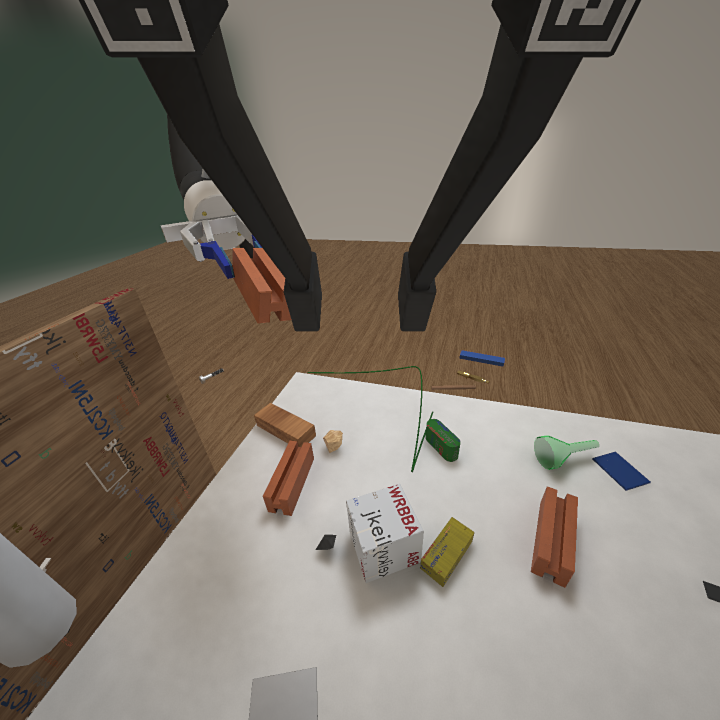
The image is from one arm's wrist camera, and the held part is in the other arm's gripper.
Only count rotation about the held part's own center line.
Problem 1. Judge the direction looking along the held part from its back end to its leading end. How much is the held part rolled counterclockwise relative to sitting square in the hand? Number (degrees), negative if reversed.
11.4
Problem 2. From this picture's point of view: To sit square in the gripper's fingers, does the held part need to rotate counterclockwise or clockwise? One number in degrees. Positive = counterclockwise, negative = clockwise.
11.4
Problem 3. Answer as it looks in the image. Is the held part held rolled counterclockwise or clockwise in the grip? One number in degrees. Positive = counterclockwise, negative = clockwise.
-11.4
